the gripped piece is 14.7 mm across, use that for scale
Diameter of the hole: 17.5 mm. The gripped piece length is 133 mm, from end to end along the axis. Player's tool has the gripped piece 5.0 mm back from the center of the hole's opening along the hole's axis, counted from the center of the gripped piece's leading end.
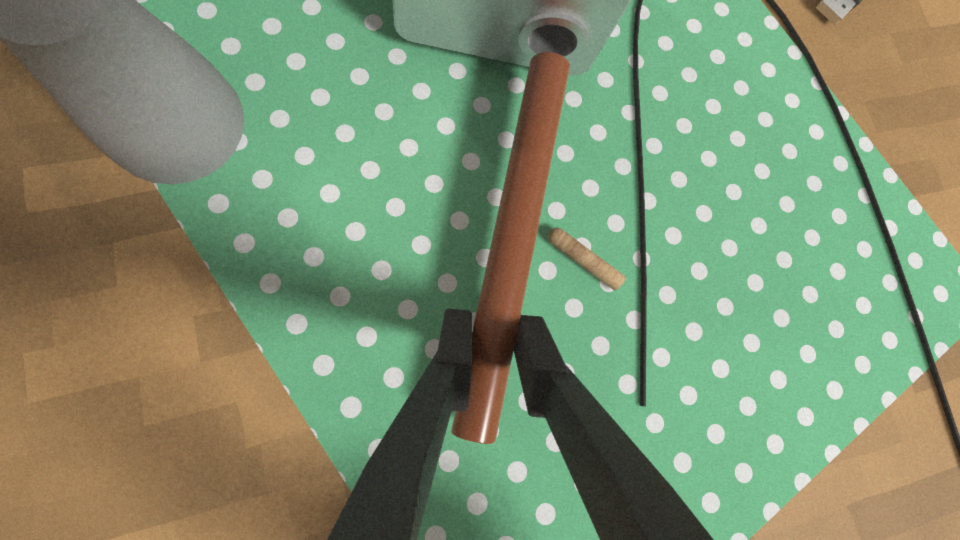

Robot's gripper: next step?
Tilt the gripped piece's back end 4° right, pivoting on its tip. Shift the gripped piece 5.8 mm to the near side. Then push it straight in.
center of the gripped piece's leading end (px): [550, 65]
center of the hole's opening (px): [552, 42]
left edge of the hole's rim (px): [527, 40]
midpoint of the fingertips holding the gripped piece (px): [492, 331]
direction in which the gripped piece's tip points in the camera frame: [0.21, -0.96, 0.16]
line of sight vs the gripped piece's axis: 56°
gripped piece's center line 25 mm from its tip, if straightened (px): [542, 127]
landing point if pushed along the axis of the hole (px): [551, 53]
